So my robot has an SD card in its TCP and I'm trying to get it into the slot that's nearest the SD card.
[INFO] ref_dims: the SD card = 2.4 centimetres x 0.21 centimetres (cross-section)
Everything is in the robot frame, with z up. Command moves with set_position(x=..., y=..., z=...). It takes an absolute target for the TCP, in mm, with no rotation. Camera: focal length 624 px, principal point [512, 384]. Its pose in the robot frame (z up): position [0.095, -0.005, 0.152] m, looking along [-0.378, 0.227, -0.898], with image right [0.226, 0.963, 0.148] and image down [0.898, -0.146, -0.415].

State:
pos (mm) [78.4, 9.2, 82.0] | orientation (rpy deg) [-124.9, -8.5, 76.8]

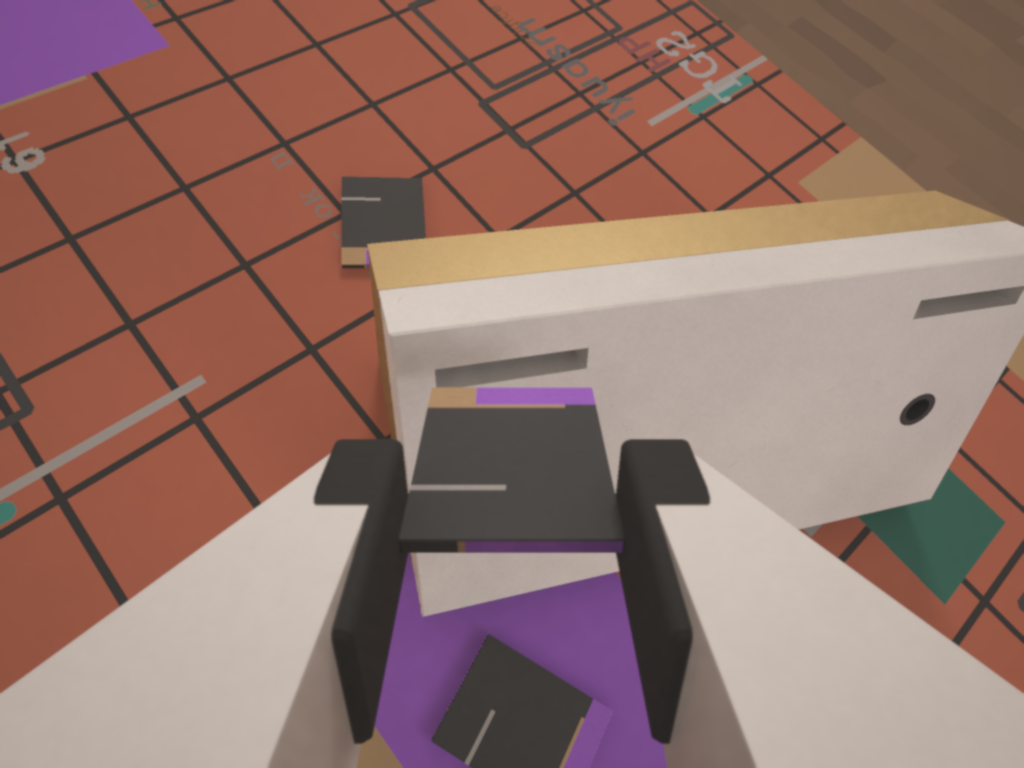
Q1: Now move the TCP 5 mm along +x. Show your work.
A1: Now at [78.4, 9.2, 82.0]
Move by [5.0, 0.0, 0.0]
x: 78.4 + 5.0 = 83.4
y: 9.2 + 0.0 = 9.2
z: 82.0 + 0.0 = 82.0
=> set_position(x=83.4, y=9.2, z=82.0)
